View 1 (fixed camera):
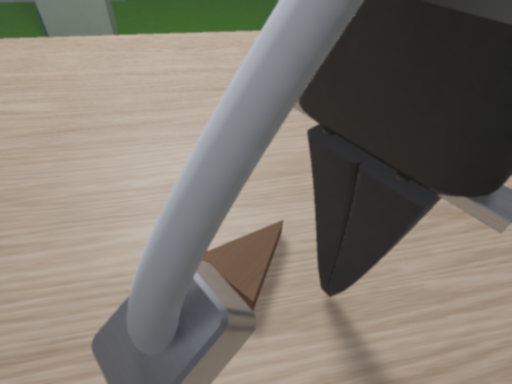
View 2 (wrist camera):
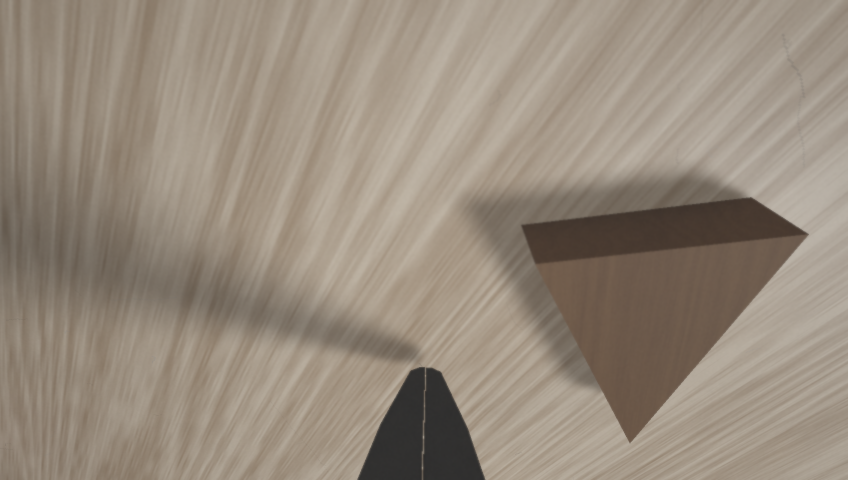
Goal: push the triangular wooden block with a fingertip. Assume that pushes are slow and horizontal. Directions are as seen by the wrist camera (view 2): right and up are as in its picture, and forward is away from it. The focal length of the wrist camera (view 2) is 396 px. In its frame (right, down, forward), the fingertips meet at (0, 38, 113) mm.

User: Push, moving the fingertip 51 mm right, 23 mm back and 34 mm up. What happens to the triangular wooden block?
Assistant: It slides, and turns clockwise by about 40° (seen from above).

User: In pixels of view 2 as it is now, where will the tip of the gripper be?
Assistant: (648, 256)
